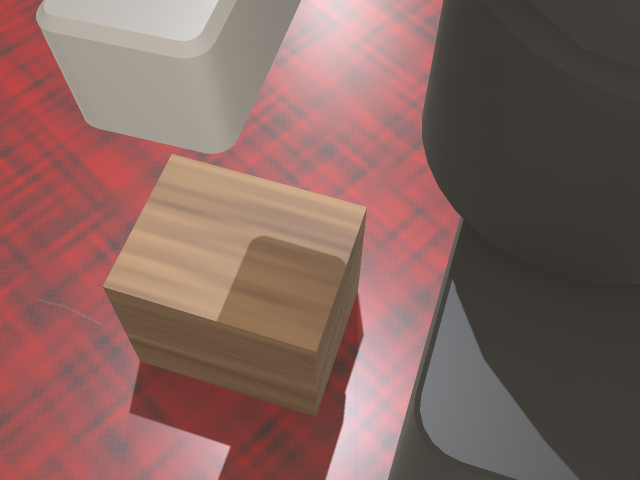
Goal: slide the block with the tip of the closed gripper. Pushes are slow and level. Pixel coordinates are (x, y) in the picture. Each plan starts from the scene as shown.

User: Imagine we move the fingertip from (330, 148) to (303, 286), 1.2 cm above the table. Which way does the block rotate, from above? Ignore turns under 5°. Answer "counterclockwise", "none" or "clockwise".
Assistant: clockwise

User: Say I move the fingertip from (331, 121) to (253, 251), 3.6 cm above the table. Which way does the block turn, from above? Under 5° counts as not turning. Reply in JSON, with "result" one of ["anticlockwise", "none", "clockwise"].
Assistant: {"result": "none"}

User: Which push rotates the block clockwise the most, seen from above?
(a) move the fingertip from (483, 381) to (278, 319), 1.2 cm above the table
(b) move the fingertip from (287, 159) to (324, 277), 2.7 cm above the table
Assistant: (b)

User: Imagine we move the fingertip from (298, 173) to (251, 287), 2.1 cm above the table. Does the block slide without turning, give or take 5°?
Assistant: Yes.

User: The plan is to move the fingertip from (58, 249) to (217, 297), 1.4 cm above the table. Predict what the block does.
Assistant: It slides along with almost no turn.

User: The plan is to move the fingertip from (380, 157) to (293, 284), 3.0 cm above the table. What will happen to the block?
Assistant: It slides, and turns clockwise by about 30° (seen from above).
